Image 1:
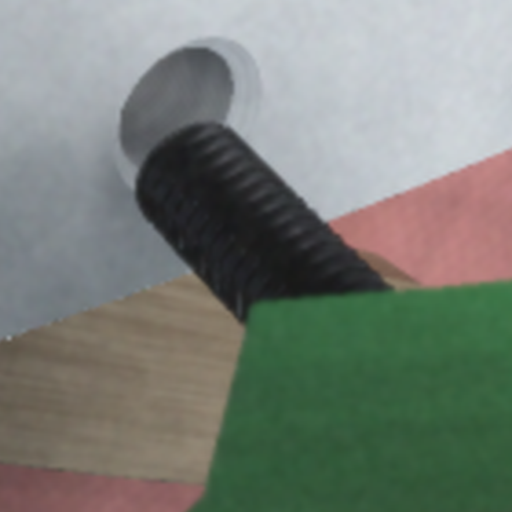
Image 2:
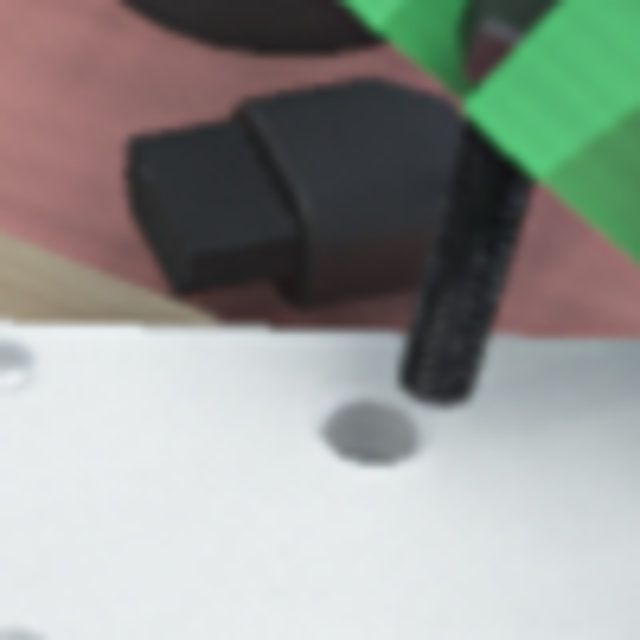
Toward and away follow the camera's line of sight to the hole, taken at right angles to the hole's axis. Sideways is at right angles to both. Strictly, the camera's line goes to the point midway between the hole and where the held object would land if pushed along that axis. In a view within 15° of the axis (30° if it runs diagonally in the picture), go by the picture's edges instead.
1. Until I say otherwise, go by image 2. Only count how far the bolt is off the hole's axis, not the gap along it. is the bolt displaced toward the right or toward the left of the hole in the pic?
toward the right
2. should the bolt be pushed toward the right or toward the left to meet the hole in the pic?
toward the left
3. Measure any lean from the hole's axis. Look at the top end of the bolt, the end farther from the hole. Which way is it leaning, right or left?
Right
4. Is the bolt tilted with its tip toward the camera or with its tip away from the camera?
It's tilted 4.9° with its tip toward the camera.
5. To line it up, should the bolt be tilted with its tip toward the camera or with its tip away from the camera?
Tilt it 4.9° with its tip away from the camera.
